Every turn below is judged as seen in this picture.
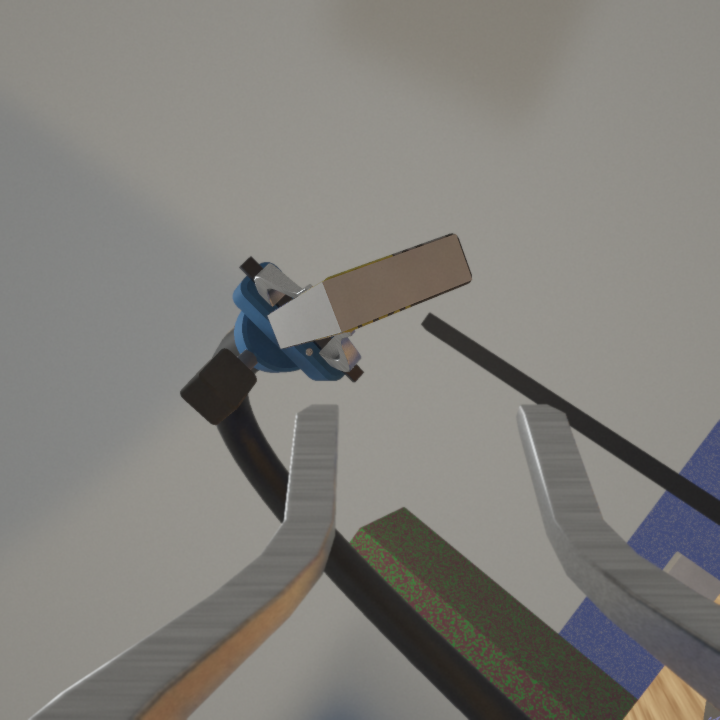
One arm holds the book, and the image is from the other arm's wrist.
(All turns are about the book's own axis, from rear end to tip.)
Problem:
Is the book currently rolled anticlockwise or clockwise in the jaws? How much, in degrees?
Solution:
Clockwise, 24°
